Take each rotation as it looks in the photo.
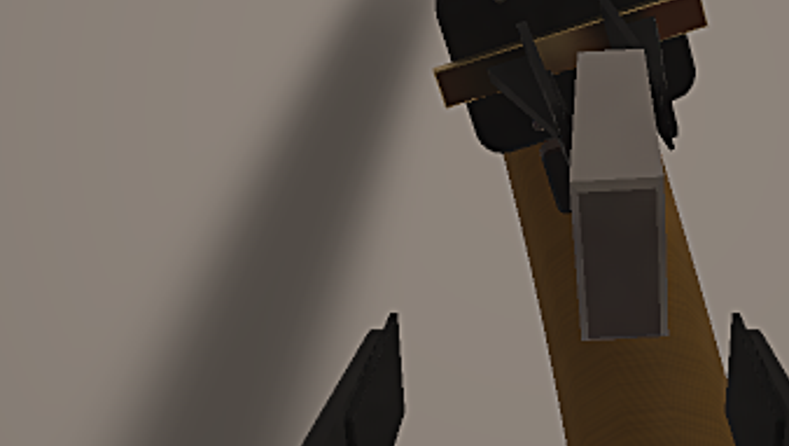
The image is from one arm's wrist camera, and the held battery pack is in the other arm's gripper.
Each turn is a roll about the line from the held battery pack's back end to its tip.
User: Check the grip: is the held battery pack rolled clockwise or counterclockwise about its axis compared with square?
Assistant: Clockwise
